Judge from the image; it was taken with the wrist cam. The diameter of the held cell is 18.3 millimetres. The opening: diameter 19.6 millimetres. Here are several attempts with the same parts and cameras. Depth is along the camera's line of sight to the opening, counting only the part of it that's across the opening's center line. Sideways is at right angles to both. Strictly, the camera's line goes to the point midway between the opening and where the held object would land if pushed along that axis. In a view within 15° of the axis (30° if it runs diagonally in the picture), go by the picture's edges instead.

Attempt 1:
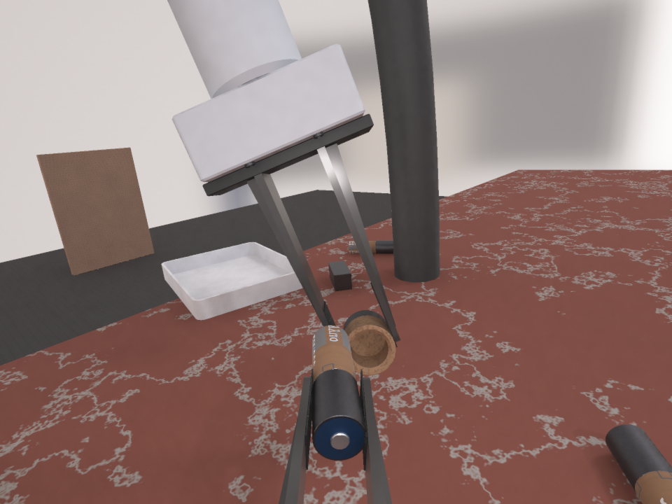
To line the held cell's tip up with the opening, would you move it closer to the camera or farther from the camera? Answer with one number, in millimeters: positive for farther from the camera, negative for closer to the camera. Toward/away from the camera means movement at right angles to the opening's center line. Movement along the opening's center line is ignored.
8.1
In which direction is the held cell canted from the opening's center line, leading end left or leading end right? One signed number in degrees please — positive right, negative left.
-3
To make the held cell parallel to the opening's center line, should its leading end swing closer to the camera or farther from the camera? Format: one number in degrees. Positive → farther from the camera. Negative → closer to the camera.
9
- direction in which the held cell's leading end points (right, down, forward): [-0.06, -0.27, 0.96]

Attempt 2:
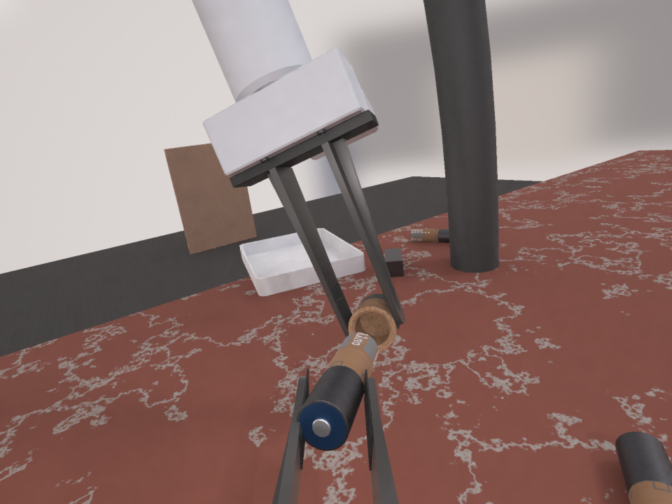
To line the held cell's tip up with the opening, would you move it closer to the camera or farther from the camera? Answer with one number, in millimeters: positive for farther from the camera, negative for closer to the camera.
-2.6
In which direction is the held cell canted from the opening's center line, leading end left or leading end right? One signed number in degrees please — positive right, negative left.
0
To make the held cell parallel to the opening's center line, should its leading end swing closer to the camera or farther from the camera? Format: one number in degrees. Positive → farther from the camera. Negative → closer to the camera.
0
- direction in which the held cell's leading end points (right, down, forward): [0.26, -0.14, 0.95]

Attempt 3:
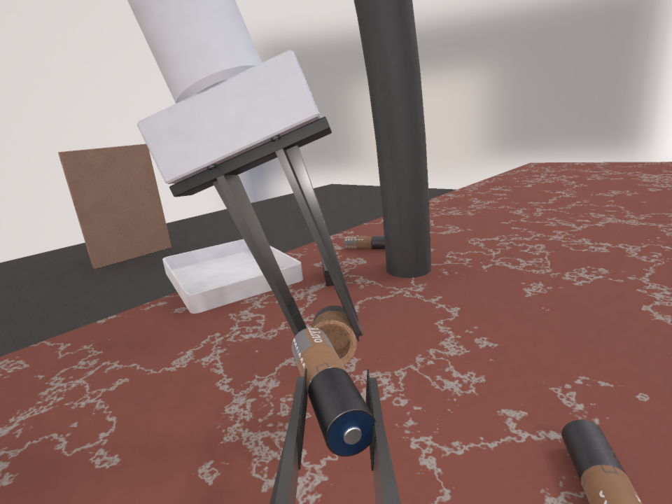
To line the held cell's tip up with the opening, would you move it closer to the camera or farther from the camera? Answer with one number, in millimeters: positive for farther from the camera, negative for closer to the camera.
3.1
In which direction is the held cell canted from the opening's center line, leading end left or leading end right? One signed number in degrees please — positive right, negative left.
-20
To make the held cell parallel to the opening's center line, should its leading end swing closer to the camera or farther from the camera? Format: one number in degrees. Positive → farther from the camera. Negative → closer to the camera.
2
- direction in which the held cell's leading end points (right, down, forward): [-0.28, -0.23, 0.93]

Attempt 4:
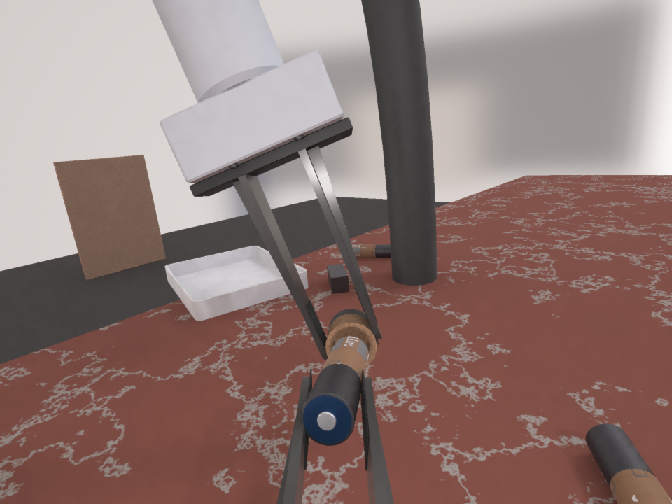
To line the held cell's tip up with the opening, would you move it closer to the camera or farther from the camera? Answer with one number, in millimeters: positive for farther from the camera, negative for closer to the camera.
0.0
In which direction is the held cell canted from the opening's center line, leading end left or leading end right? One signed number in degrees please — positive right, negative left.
7
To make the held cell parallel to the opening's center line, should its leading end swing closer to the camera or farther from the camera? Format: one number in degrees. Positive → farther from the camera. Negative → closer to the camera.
-2
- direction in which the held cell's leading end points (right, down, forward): [0.16, -0.07, 0.98]

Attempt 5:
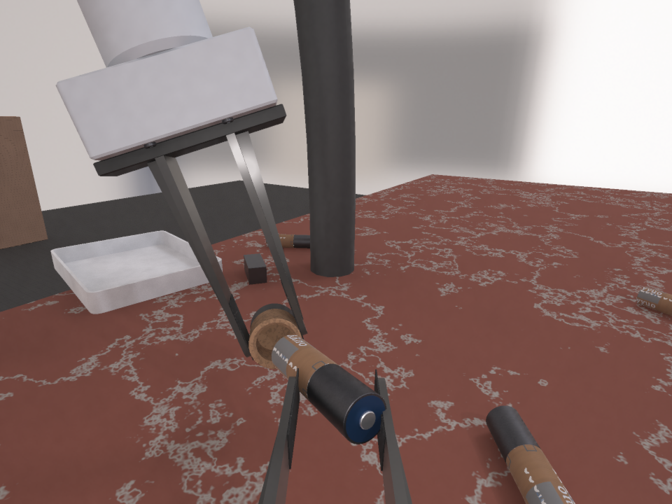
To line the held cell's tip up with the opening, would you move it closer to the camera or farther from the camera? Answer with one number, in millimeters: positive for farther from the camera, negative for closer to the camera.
-2.2
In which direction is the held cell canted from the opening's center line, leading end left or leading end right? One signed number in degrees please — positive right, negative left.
-20
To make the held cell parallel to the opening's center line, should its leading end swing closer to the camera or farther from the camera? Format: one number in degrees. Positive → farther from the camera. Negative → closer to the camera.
2
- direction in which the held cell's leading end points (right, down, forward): [-0.51, -0.12, 0.85]

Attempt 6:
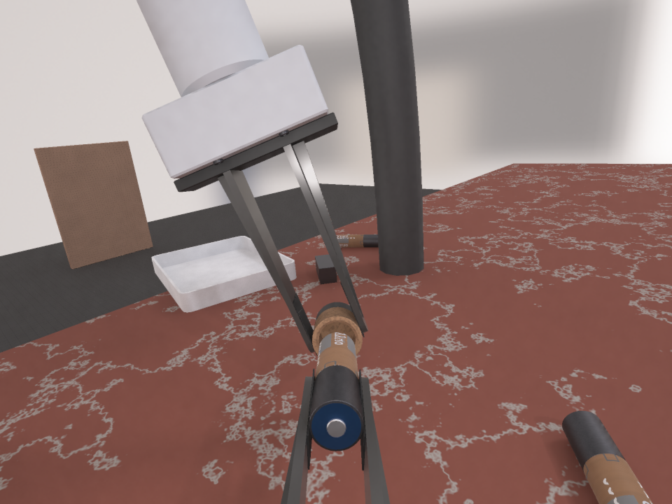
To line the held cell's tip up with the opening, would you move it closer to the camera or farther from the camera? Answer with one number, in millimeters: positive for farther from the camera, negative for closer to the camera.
0.0
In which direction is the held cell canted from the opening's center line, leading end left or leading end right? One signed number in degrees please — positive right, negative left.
0
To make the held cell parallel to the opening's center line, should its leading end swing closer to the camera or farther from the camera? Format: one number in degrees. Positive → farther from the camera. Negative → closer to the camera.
0
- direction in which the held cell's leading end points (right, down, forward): [0.01, -0.13, 0.99]

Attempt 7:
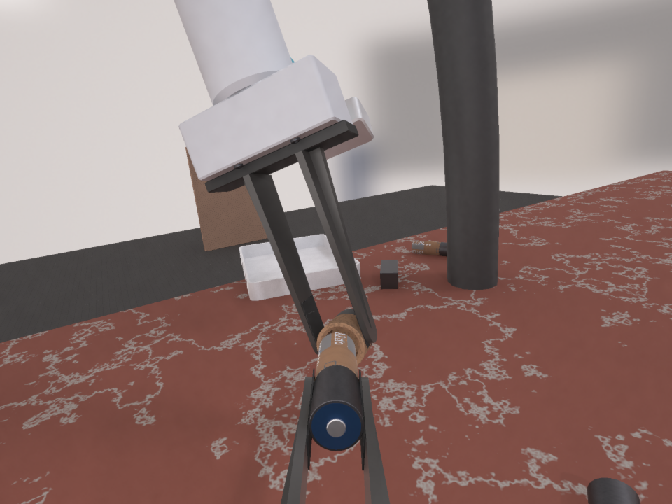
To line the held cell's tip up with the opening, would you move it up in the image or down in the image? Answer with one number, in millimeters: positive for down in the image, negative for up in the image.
3.3
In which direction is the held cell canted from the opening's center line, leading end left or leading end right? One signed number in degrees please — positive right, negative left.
-17
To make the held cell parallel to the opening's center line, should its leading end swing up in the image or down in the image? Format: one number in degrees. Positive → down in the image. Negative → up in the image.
0
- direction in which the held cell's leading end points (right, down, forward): [0.01, -0.13, 0.99]

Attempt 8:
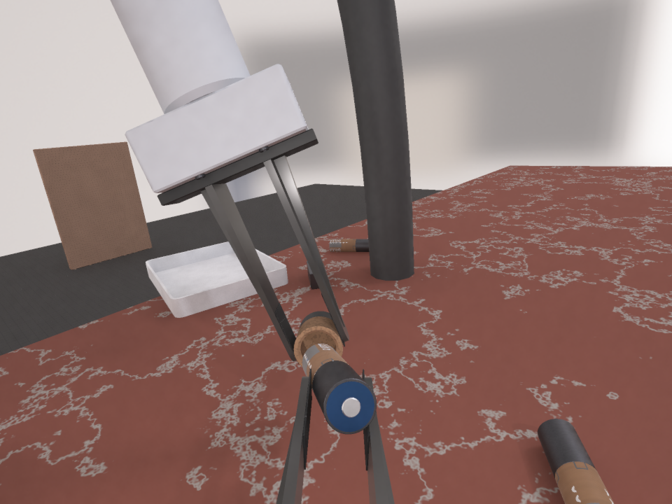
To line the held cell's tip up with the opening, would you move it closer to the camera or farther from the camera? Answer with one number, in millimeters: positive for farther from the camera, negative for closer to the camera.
1.0
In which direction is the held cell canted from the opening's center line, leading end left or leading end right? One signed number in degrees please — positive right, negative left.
-10
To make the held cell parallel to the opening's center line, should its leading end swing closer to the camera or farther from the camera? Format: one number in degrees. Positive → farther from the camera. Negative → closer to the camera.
-12
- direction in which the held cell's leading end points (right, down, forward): [-0.19, 0.06, 0.98]
